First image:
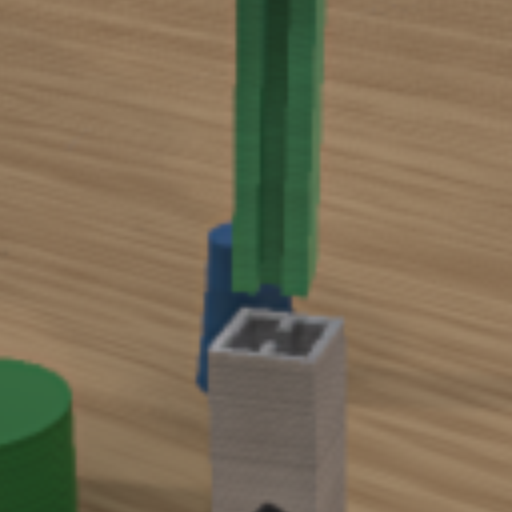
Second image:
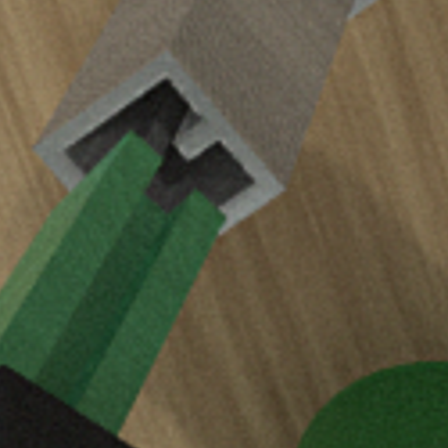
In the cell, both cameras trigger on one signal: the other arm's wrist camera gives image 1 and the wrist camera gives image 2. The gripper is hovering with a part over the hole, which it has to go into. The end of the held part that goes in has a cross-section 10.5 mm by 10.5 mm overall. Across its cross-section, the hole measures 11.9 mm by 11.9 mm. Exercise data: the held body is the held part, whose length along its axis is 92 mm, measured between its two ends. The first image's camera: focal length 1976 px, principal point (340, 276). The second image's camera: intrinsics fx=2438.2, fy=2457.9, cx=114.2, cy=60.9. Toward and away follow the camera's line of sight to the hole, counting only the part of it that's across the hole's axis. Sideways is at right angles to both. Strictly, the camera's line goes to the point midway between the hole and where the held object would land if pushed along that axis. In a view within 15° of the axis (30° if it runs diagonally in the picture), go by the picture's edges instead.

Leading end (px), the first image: (274, 280)
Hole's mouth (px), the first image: (277, 334)
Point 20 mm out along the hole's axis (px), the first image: (274, 202)
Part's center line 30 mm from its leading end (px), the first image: (280, 74)
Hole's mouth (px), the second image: (157, 169)
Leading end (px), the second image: (138, 214)
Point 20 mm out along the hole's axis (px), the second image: (103, 281)
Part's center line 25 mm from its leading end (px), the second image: (55, 358)
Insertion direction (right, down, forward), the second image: [0.22, -0.39, 0.89]
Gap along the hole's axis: 8.4 mm
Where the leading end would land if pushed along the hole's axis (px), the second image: (159, 169)
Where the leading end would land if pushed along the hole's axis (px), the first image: (276, 334)

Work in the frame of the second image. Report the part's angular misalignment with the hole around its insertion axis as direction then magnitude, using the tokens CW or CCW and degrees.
CCW 9
